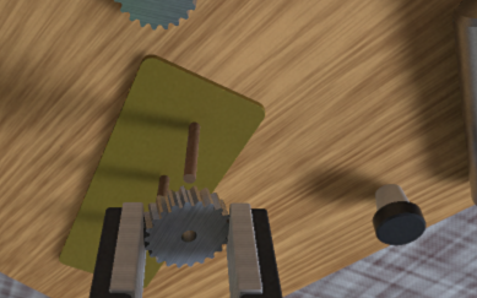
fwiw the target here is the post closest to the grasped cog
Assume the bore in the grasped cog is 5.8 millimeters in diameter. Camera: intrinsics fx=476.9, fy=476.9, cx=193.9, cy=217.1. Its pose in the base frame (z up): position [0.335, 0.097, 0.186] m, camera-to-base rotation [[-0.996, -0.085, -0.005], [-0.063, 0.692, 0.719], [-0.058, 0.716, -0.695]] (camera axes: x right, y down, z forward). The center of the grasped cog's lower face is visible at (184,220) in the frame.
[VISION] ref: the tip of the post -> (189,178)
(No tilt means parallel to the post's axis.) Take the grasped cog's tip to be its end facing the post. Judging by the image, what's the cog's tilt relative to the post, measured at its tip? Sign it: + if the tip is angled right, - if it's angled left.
-15.0°
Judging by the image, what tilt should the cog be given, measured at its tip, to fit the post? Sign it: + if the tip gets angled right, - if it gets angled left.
15.0°
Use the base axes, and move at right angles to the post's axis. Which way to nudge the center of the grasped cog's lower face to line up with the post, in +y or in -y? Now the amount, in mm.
0.9 mm -y
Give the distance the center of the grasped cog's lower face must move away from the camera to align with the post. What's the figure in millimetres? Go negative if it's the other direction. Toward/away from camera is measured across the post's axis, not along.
-0.9
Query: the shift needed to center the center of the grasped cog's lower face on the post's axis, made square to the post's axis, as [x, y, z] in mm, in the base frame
[-0.4, -0.9, 0.0]
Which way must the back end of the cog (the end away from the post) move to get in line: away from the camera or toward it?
Away from the camera
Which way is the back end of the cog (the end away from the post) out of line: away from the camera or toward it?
Toward it
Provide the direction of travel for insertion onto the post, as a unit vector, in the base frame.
[0.00, 0.00, -1.00]
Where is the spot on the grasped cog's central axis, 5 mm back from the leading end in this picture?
(186,229)
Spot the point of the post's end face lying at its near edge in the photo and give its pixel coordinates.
(189,174)
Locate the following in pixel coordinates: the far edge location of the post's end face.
(189,183)
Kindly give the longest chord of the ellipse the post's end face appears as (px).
13
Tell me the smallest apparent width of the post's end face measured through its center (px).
9
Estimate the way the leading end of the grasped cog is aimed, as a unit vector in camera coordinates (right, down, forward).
[-0.21, -0.66, 0.72]
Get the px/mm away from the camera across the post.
1.9
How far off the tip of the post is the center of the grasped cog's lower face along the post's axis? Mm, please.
22.6 mm
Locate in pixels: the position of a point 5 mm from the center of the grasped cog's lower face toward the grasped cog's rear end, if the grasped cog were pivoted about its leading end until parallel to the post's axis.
(183,230)
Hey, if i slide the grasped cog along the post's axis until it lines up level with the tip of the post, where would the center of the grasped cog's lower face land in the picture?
(188,180)
